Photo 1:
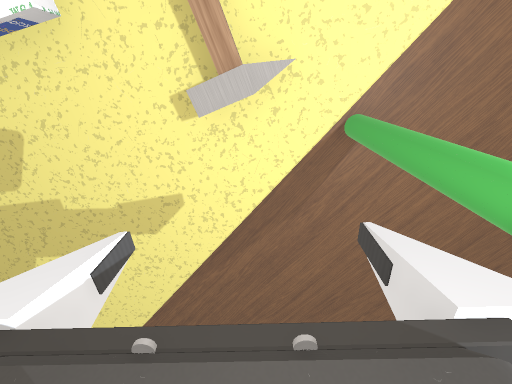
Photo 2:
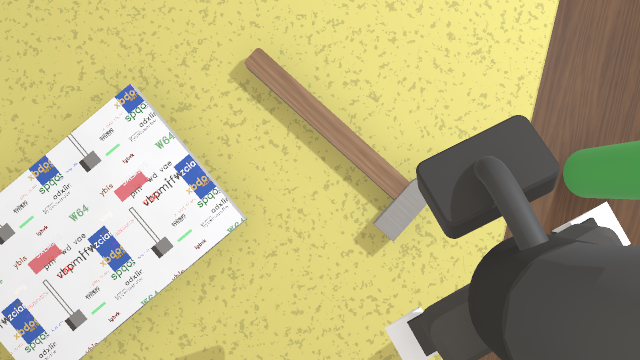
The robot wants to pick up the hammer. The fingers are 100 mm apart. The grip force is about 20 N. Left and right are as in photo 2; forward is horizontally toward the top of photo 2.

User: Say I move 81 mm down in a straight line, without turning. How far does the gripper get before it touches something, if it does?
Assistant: All the way
